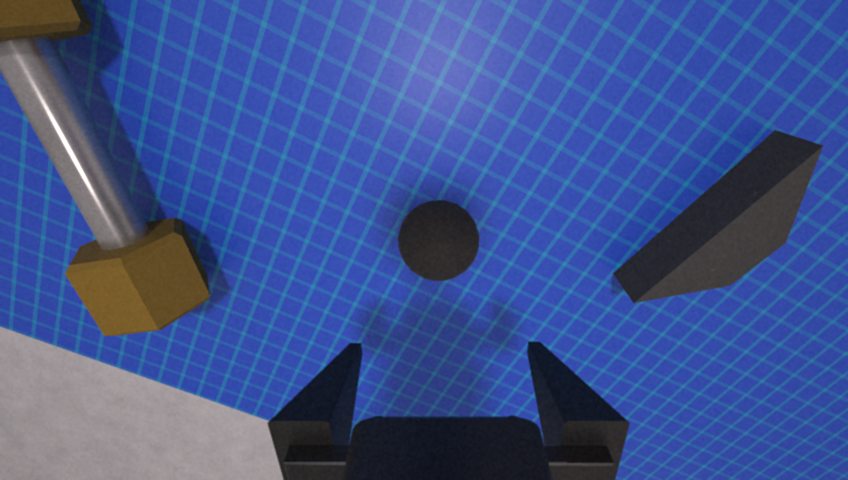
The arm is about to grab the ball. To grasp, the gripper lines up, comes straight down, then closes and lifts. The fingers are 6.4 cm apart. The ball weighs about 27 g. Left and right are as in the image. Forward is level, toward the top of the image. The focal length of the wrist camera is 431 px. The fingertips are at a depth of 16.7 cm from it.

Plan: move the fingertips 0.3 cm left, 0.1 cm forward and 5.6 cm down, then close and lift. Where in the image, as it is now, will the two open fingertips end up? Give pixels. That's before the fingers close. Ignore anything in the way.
(373, 270) and (501, 268)

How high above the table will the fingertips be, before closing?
4.7 cm

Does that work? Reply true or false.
false
